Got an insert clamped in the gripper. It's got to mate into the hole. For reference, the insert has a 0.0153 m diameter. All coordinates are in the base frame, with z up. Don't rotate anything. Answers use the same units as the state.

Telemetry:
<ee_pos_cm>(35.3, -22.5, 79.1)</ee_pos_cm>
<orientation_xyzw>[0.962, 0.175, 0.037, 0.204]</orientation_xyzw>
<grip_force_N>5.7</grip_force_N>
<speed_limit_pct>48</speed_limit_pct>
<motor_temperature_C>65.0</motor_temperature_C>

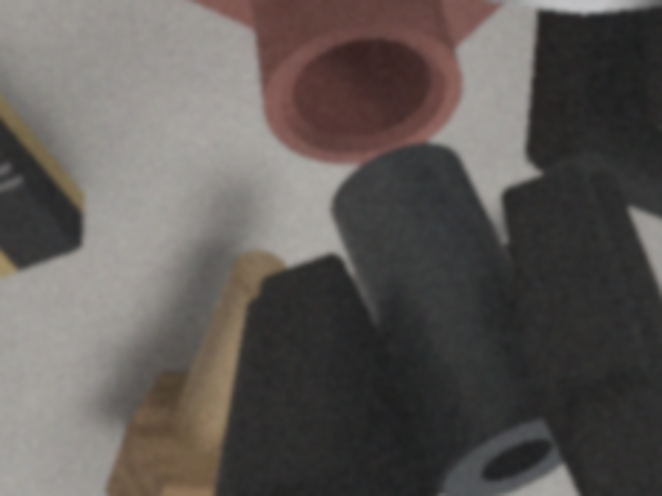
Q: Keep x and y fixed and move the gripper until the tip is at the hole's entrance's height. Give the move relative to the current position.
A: (0.0, 0.0, -1.2)
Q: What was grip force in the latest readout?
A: 5.7 N
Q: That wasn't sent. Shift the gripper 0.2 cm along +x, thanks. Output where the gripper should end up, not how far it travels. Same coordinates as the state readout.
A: (35.5, -22.5, 79.1)
